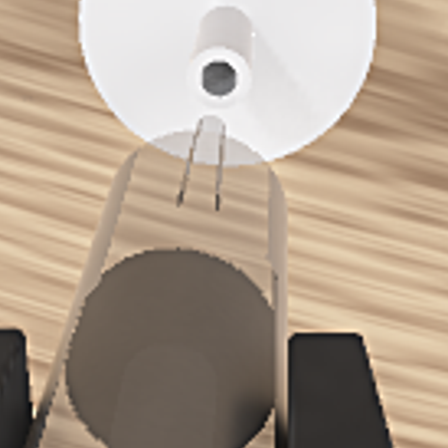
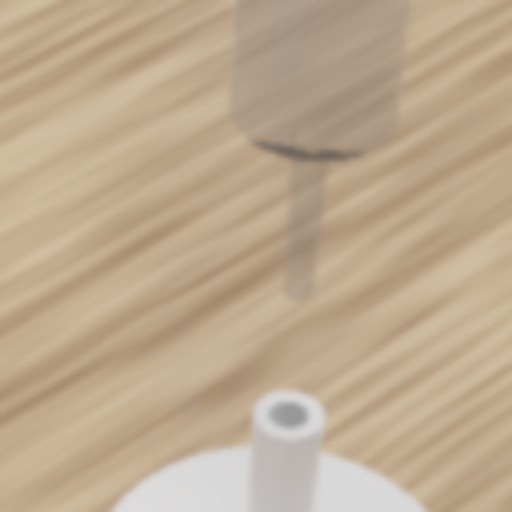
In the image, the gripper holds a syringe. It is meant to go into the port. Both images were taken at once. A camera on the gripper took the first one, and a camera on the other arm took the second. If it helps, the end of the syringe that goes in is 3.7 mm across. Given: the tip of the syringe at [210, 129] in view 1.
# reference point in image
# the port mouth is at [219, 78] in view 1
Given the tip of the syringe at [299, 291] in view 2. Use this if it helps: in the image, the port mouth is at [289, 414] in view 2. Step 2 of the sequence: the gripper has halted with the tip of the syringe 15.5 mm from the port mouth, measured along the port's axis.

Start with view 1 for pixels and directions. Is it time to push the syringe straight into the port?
Yes. It's lined up and straight, so slide it straight in.
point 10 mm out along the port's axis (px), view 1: [214, 108]
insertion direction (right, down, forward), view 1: [0.00, -0.25, 0.97]
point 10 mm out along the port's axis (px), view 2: [296, 337]
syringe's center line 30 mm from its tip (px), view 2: [321, 17]
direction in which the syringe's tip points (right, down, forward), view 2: [-0.05, 0.65, 0.76]
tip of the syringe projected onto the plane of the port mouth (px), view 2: [287, 413]
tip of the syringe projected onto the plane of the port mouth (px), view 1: [218, 80]

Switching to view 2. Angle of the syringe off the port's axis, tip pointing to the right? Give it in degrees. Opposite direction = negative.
0

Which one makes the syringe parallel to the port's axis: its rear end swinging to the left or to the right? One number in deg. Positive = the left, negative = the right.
0
